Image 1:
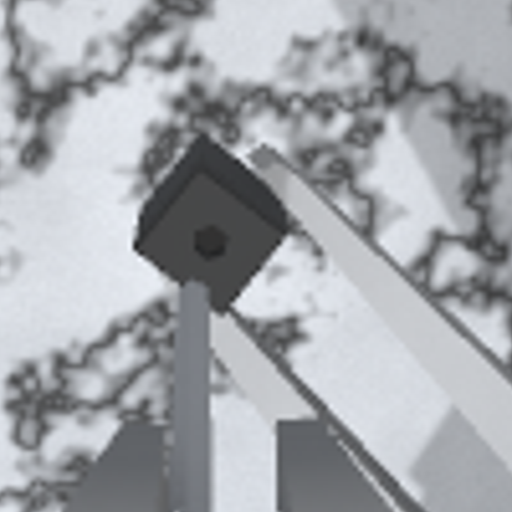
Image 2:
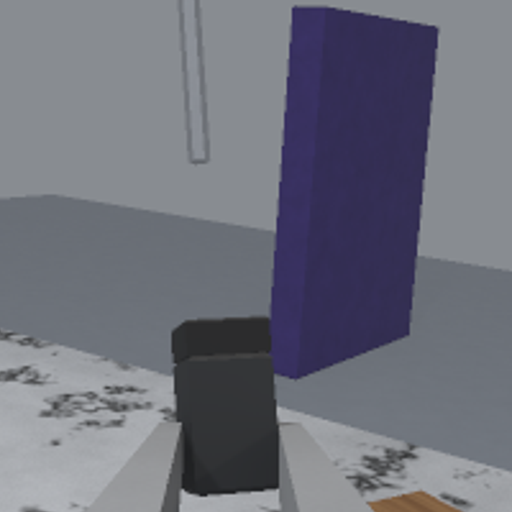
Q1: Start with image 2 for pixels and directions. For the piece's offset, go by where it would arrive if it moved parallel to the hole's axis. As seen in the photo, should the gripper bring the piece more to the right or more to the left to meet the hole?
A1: It should bring it more to the right.
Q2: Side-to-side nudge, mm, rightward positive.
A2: 1.1 mm
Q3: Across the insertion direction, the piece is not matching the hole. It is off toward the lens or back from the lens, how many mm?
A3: Back from the lens, 1.1 mm.
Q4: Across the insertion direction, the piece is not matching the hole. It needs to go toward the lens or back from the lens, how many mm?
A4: Toward the lens, 1.1 mm.
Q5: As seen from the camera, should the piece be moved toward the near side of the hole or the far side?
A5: near
